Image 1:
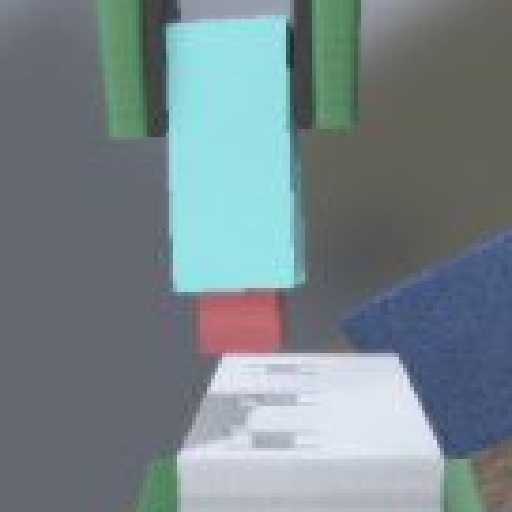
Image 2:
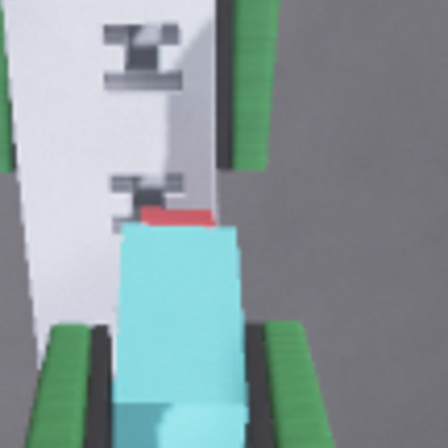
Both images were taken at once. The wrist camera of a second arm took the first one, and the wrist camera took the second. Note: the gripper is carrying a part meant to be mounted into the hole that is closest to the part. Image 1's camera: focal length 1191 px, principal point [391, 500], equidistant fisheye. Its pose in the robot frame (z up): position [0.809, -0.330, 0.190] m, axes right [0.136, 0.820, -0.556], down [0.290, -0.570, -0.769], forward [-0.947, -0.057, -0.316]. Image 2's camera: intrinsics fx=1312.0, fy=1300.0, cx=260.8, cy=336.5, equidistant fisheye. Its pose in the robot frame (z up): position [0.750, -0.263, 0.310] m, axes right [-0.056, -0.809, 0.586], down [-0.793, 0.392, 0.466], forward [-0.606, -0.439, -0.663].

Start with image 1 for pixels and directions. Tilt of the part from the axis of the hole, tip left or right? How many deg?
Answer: Right, 2°
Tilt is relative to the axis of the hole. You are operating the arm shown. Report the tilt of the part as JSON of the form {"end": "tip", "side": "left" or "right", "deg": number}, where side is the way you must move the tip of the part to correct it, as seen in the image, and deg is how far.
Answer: {"end": "tip", "side": "left", "deg": 2}
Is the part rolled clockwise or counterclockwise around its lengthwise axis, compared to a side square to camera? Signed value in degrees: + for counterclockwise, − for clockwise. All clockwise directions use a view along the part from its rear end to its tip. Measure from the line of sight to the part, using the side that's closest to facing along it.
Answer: -8
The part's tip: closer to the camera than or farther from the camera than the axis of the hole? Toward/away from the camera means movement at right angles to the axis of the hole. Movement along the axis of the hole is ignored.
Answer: Farther
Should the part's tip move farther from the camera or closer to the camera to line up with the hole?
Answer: Closer
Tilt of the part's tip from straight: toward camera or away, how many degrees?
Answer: Toward, 3°
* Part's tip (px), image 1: [244, 348]
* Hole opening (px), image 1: [278, 397]
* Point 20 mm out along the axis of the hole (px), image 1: [278, 253]
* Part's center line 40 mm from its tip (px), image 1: [234, 61]
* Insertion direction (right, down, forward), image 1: [-0.01, 0.96, 0.27]
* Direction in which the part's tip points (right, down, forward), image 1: [0.03, 0.97, 0.22]
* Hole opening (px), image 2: [146, 206]
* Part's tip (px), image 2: [176, 236]
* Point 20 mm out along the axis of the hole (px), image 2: [138, 282]
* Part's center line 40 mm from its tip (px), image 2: [177, 426]
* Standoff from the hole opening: 6.7 mm
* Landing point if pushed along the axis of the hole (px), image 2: [177, 212]
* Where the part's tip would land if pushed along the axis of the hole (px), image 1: [245, 395]
